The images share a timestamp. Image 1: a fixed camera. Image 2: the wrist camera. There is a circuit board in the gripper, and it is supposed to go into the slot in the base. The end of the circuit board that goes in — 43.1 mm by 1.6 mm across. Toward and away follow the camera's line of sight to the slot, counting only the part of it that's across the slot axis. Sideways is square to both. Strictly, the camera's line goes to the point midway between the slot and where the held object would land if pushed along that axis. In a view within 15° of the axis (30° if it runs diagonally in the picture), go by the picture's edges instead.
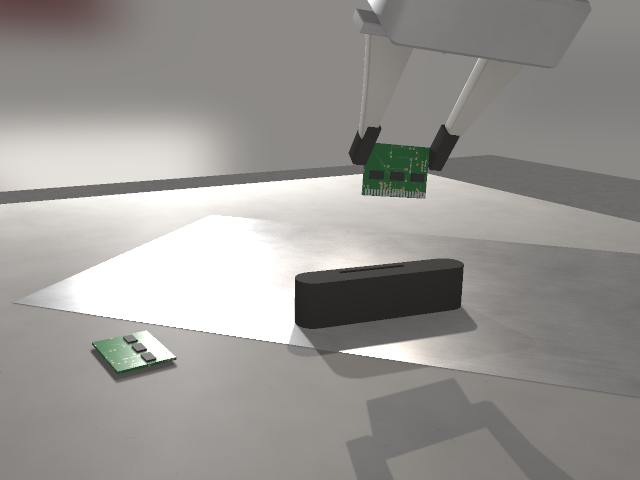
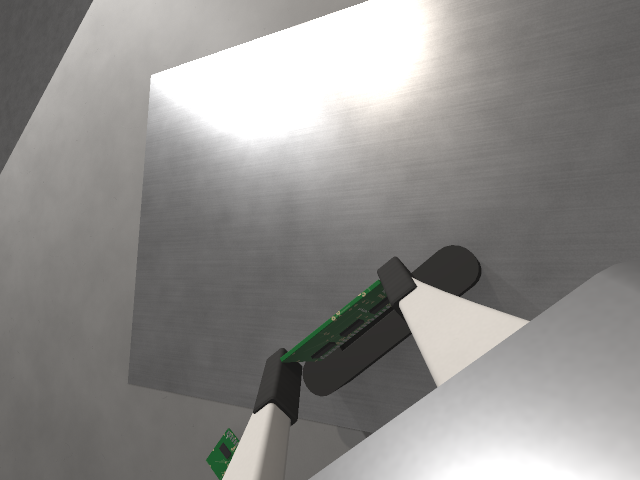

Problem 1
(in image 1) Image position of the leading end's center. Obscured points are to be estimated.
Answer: [393, 196]

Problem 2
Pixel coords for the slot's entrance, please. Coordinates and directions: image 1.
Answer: [372, 268]

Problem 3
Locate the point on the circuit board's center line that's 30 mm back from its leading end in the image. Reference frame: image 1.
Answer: [398, 147]

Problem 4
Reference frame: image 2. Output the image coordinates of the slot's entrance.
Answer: [370, 323]

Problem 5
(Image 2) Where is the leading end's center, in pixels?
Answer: [360, 327]

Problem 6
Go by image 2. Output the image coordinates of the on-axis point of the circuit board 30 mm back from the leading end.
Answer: [330, 322]

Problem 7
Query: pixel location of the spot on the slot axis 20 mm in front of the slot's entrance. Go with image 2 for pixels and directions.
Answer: [357, 327]

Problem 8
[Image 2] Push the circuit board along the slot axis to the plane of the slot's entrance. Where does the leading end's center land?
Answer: [391, 318]

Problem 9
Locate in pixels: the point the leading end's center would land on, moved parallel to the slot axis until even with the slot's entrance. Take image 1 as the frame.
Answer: [390, 269]

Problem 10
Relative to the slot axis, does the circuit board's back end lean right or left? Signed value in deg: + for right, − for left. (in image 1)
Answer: 2.6

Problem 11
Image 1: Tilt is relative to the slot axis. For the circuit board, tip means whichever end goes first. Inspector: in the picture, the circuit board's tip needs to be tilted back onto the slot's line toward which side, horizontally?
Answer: Right

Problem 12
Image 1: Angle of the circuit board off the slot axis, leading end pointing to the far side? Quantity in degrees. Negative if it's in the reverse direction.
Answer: -8.8
